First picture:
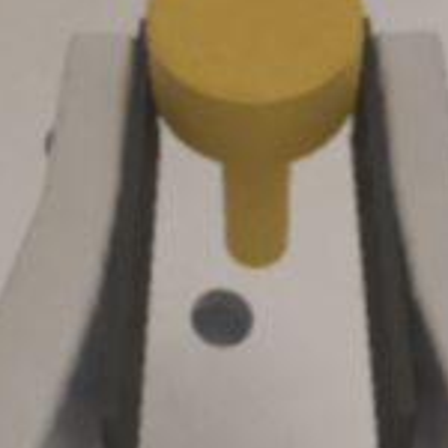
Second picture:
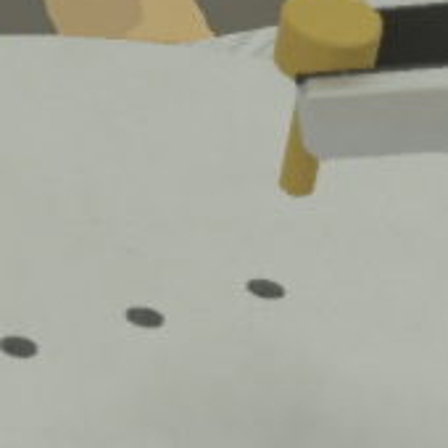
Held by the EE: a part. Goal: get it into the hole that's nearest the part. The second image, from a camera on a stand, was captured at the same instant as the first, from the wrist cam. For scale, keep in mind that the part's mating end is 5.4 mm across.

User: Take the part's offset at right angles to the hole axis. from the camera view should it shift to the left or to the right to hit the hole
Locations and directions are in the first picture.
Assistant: to the left
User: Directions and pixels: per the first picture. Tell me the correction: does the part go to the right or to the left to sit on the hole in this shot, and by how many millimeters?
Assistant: To the left, 1.0 millimeters
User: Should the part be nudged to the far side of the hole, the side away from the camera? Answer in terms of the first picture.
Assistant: Yes
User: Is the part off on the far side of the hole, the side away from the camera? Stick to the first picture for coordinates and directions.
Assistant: No
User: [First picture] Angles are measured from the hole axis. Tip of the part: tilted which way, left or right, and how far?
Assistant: 9° to the right
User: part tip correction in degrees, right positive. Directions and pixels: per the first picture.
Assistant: -9
